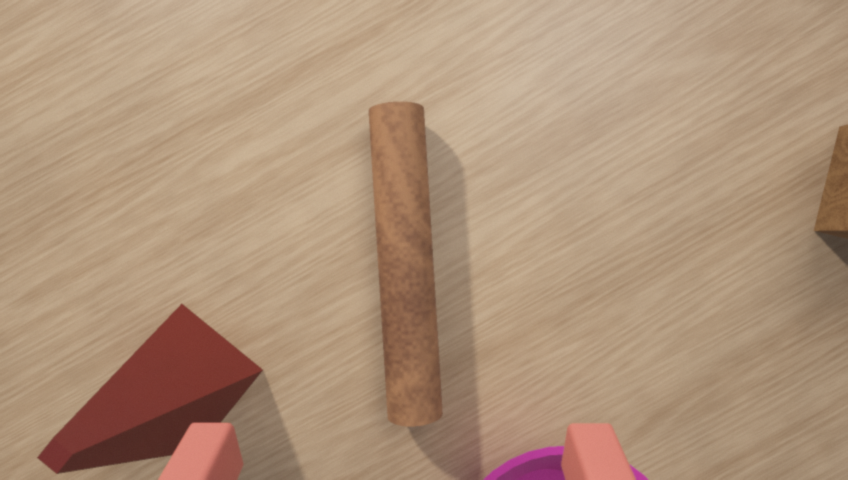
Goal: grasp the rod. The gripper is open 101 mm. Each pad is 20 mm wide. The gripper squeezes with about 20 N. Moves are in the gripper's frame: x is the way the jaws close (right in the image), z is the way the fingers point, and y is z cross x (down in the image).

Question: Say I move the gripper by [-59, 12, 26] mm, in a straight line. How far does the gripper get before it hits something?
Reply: About 36 mm

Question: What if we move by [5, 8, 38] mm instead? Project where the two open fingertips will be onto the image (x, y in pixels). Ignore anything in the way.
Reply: [291, 378] and [547, 378]

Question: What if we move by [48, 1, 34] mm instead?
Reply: [400, 372] and [669, 372]

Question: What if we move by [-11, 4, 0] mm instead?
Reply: [206, 453] and [525, 453]

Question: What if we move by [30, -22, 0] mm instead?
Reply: [329, 389] and [678, 389]

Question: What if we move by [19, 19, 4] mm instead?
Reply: [308, 475] and [609, 476]

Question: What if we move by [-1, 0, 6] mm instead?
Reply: [242, 427] and [553, 427]
